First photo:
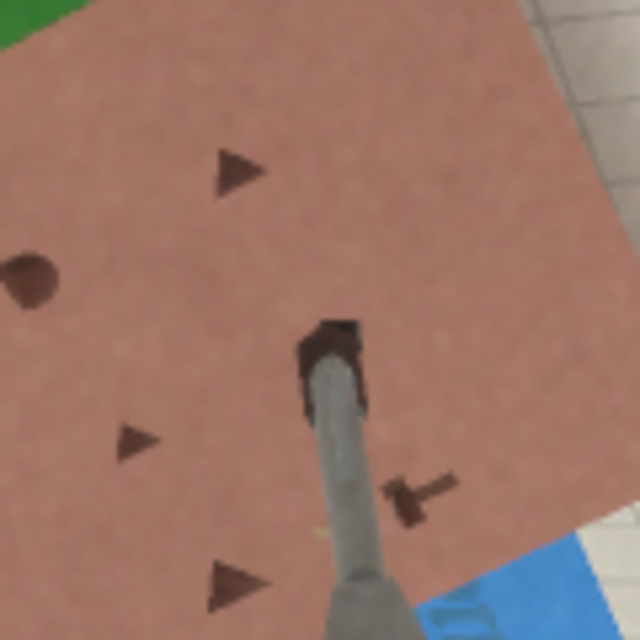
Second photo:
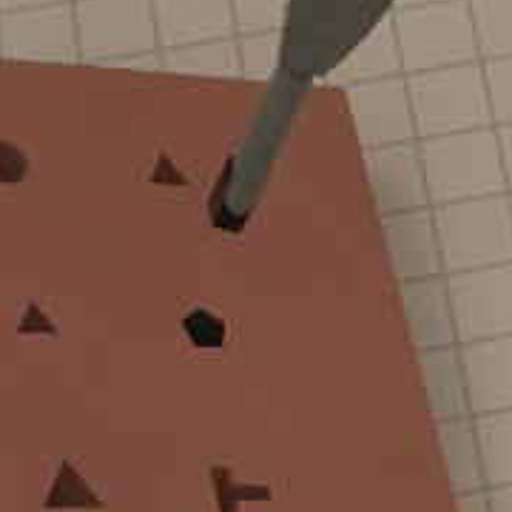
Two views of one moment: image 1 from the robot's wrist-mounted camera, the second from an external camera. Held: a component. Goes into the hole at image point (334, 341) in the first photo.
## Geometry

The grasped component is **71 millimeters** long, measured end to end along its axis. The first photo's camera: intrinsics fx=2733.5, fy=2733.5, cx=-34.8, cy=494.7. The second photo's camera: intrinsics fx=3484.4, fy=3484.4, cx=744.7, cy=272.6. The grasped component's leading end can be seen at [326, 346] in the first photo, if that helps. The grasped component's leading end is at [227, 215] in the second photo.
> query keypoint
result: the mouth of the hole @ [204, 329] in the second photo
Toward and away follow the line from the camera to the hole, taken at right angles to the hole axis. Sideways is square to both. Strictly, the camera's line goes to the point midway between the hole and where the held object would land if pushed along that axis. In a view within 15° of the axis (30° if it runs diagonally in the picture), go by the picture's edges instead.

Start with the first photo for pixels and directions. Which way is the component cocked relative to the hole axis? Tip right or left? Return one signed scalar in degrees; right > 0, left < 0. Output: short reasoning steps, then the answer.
Tip at [326, 346]
20 mm back along its center line: [355, 537]
If it were straight, that would be at [394, 523]
The difference has a component of 40.8 px left
At about 14.92 px/mm, that's 40.8 / 14.92 = 2.7 mm
Its rear end leans asin(2.7 / 20) = 8° that way, so its tip points right
=> 8
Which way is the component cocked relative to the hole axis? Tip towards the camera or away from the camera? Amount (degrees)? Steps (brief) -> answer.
Tip at [326, 346]
20 mm back along its center line: [355, 537]
If it were straight, that would be at [394, 523]
The difference has a component of 1.1 px away from the camera
At about 10.71 px/mm, that's 1.1 / 10.71 = 0.1 mm
Its rear end leans asin(0.1 / 20) = 0° that way
=> 0°
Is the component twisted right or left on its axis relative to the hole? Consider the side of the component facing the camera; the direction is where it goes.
Right
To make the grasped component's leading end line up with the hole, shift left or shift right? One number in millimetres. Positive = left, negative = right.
-0.7
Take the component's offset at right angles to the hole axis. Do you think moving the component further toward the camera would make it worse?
Yes
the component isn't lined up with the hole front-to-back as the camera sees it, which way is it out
forward, toward the camera
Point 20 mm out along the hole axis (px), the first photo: [399, 508]
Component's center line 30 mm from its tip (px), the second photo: [314, 29]
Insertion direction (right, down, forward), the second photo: [-0.50, 0.54, 0.68]
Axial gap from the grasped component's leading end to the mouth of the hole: 9.0 mm
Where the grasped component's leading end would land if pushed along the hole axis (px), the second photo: [191, 266]
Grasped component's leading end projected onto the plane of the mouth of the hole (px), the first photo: [299, 275]
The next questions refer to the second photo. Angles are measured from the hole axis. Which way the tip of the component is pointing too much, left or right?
It points too much to the right.
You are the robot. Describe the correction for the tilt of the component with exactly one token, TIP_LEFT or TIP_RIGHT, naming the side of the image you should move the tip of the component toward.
TIP_LEFT
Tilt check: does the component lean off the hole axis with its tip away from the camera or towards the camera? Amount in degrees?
Away, 5°
